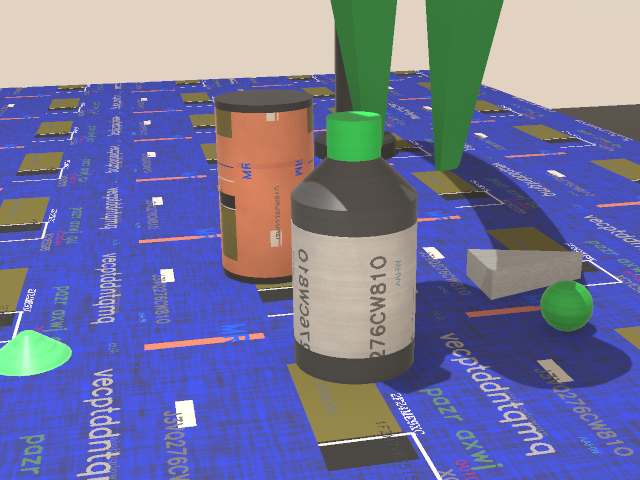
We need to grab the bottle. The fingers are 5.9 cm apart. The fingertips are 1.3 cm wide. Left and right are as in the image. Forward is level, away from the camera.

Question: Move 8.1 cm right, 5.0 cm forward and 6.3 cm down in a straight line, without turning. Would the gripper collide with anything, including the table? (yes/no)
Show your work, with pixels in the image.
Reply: Path of the gripper's tip: (407, 158) to (529, 238)
Height above the table: 10.8 cm to 4.5 cm
Nothing is in the way.
Answer: no
